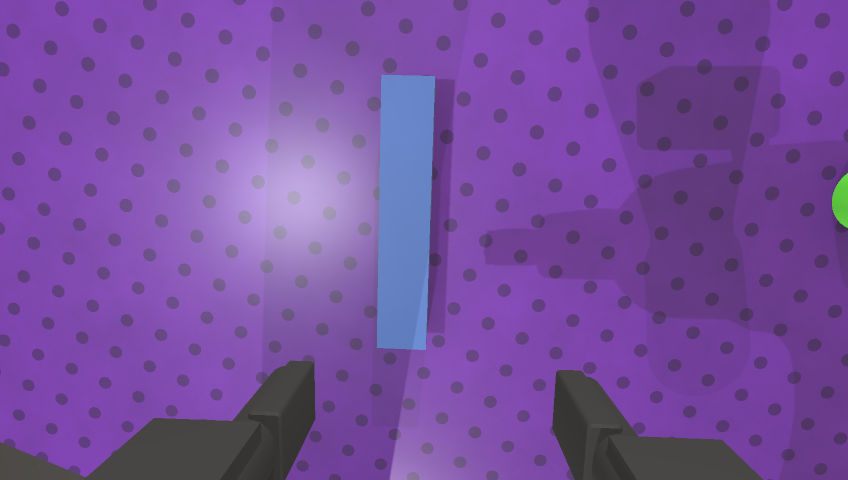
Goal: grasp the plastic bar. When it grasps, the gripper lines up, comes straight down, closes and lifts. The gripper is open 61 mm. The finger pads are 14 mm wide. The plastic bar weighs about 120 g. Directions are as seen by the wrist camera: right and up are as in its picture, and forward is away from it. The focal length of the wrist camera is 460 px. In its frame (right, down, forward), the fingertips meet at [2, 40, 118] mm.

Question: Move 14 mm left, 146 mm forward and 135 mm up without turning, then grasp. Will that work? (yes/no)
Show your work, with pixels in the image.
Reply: Open fingertips: [351, 73] and [457, 75]
Their height above the table: 14 mm
Way in: clear.
The fingers overlap it by 16 mm from their tips.
Width at the pads: 28 mm
Once gripped, the pads press on it head-on.
Weight: about 120 g
Center of mass: [406, 215], 77 mm horizontally from the middle of where it's gripped
The pads can hold that.
Answer: yes

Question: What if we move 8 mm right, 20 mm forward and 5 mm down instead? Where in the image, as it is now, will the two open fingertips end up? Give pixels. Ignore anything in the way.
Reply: [355, 387] and [560, 395]

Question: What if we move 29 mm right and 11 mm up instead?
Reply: [426, 349] and [666, 357]
